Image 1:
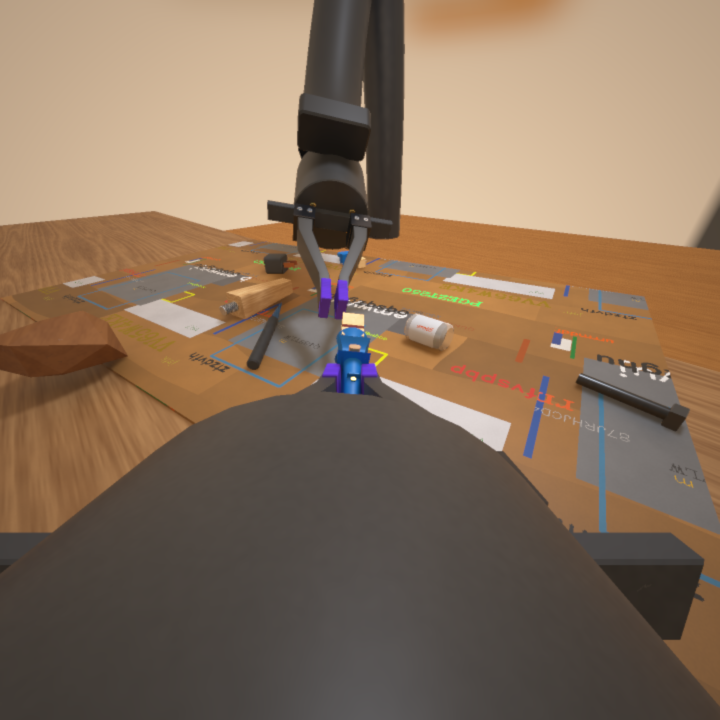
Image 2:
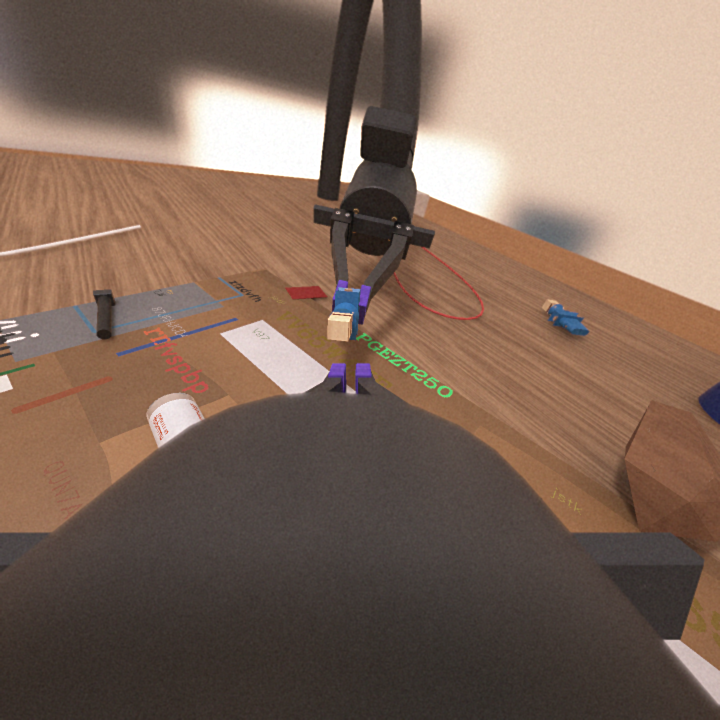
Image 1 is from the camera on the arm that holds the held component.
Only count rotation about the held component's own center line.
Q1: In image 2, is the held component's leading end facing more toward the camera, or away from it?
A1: toward

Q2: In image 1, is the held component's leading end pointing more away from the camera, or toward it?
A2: away
